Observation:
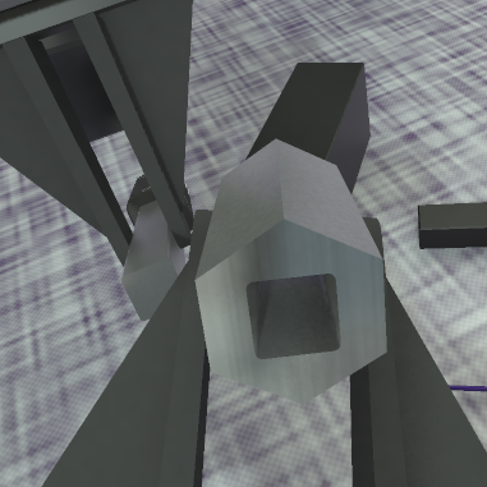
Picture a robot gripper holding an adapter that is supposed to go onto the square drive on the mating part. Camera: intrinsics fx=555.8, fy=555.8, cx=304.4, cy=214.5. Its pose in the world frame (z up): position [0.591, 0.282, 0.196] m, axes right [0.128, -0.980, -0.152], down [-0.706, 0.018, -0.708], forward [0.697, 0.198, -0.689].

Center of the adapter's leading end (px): (282, 202)
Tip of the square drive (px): (155, 289)
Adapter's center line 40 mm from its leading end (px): (294, 312)
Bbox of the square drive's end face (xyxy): [119, 257, 189, 322]
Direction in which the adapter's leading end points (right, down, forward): [-0.07, -0.33, 0.94]
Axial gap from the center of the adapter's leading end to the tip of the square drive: 3.2 mm
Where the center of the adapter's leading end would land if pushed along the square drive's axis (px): (279, 198)

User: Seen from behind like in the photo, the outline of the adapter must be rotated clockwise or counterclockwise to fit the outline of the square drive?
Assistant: counterclockwise

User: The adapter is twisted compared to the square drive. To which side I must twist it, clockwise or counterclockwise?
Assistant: Counterclockwise

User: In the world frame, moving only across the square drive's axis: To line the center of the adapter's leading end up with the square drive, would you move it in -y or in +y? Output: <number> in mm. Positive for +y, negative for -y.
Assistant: 22.2

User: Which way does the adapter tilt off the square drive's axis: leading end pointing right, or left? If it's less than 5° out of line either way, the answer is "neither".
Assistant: Right

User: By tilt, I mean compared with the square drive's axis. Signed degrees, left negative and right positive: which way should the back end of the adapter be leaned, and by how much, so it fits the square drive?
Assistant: +11°

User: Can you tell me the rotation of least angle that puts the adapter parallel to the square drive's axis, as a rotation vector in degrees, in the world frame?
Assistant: [3, 6, 10]

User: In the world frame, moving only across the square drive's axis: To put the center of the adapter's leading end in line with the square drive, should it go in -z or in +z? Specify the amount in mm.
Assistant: -z, 7.2 mm

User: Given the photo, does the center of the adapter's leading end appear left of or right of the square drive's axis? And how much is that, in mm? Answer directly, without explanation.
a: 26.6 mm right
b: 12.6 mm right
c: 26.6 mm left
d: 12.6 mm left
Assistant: a

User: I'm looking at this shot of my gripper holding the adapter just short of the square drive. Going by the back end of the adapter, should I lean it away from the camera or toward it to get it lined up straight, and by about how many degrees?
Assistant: Toward the camera, 4°

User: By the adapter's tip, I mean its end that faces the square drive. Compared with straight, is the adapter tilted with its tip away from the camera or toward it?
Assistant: It's tilted with its tip toward the camera.

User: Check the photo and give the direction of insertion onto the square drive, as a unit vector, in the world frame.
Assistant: [0.78, 0.41, -0.47]

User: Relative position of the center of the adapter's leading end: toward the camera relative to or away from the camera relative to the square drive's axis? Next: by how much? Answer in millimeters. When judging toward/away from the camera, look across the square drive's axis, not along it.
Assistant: Toward, 9.6 mm

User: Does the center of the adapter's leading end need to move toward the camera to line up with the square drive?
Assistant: No
